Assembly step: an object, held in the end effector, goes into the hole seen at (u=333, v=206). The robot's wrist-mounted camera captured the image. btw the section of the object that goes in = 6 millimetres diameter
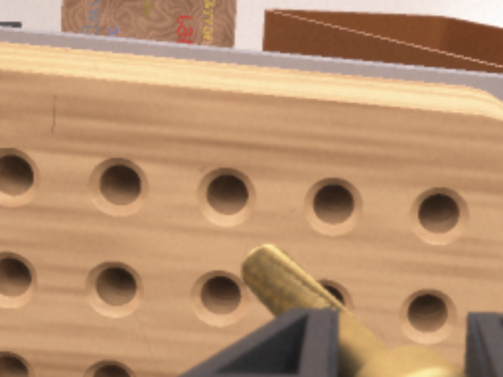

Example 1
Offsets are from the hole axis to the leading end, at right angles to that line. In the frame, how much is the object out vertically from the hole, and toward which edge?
2.6 mm, toward the top edge

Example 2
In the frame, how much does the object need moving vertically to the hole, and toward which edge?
2.6 mm, toward the bottom edge

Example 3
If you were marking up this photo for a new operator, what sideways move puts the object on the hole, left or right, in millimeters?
Right, 7.0 mm

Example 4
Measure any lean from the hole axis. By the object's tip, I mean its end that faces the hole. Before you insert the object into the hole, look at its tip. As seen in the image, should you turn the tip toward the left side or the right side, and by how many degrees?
The right side, 23 degrees

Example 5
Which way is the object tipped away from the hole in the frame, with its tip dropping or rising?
rising

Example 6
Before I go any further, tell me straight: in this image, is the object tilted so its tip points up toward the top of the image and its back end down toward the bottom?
Yes

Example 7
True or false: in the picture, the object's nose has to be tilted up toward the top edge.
False
